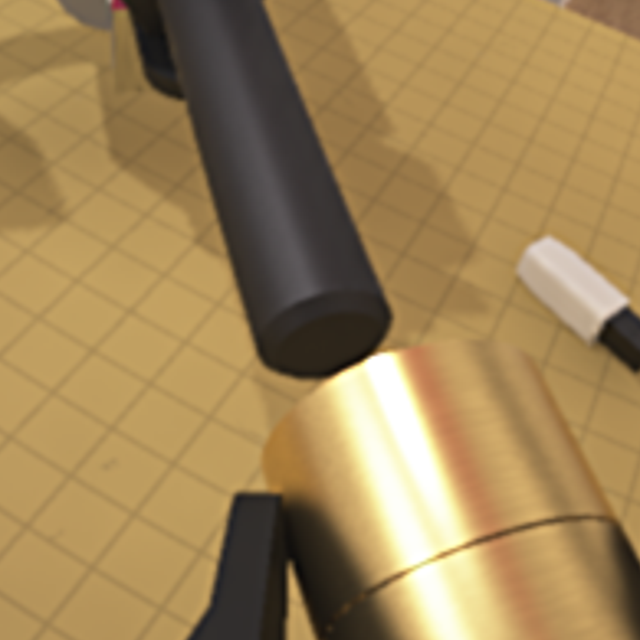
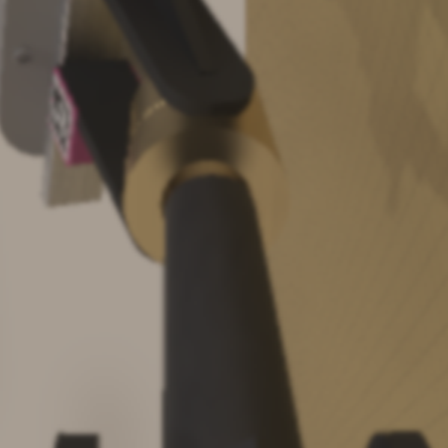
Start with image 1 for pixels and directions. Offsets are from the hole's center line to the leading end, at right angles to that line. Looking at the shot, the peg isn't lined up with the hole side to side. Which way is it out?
Left
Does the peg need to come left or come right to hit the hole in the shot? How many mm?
Right, 3.8 mm
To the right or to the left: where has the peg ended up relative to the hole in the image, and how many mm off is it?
To the left, 3.8 mm
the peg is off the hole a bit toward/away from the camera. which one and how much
toward, 1.4 mm
